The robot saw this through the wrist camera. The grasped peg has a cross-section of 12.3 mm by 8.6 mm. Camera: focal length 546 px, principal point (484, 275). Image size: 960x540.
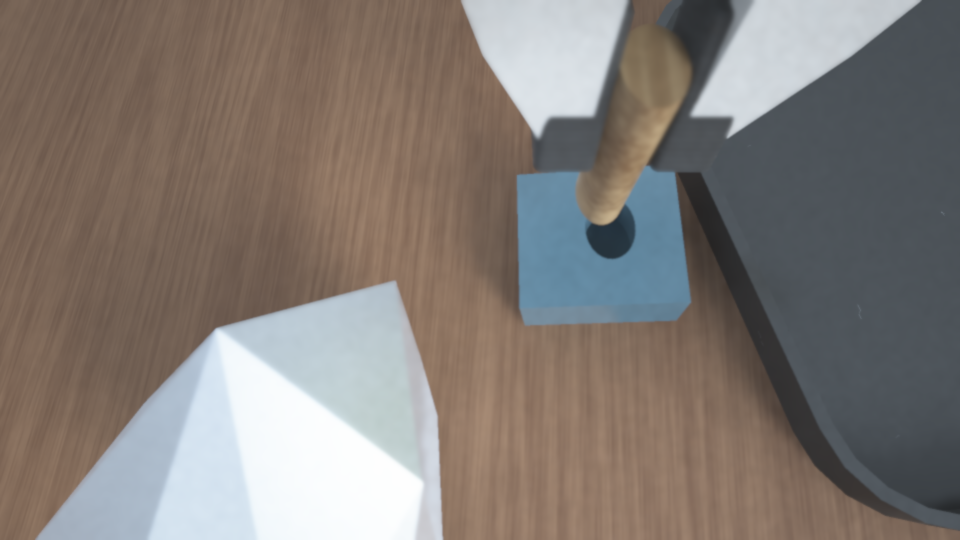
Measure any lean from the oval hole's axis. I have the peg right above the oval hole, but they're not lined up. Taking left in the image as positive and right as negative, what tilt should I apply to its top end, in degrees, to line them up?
8°

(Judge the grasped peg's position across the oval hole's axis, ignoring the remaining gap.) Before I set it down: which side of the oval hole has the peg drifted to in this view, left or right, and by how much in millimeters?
Left, 3 millimeters

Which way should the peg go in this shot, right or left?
It should go right.

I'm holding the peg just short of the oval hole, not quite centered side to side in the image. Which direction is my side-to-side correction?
Rightward.
